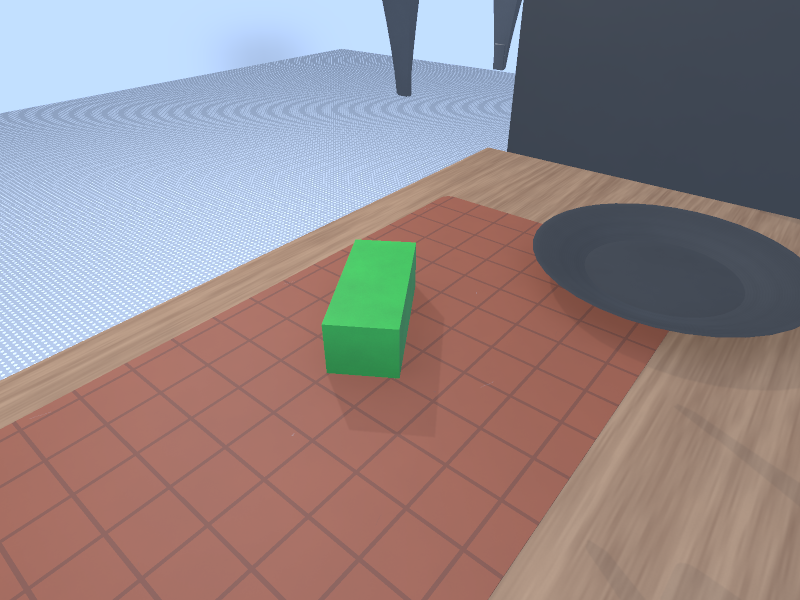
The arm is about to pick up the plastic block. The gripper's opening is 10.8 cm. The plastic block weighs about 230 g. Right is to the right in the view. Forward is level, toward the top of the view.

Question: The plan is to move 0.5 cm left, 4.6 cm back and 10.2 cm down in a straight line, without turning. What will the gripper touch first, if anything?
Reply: Nothing
